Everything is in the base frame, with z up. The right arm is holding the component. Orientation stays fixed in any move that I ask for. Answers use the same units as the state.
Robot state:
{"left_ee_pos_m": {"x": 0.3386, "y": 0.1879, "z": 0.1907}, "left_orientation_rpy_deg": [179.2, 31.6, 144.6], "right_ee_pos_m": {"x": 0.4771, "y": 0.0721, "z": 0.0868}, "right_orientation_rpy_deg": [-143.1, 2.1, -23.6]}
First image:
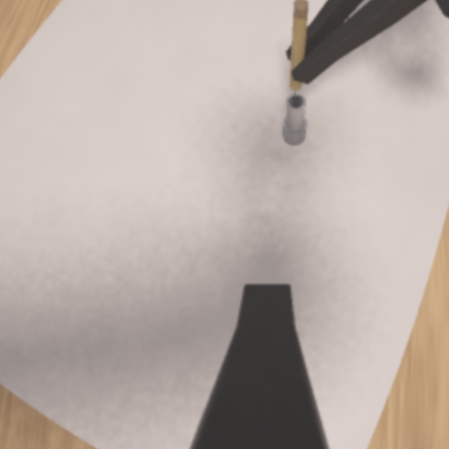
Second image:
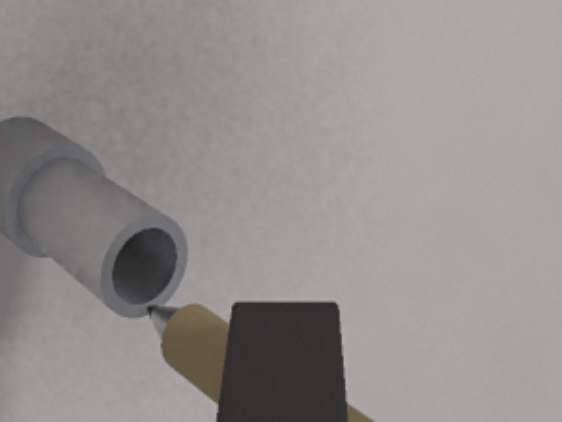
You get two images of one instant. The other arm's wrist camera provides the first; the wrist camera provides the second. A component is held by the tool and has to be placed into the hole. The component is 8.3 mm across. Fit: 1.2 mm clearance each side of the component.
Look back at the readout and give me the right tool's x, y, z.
{"x": 0.4771, "y": 0.0721, "z": 0.0868}
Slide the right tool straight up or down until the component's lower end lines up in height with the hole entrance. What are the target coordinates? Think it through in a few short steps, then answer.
Now at {"x": 0.4771, "y": 0.0721, "z": 0.0868}
Move by {"x": 0.0000, "y": 0.0000, "z": -0.0015}
x: 0.4771 + 0.0000 = 0.4771
y: 0.0721 + 0.0000 = 0.0721
z: 0.0868 - 0.0015 = 0.0853
Final answer: {"x": 0.4771, "y": 0.0721, "z": 0.0853}
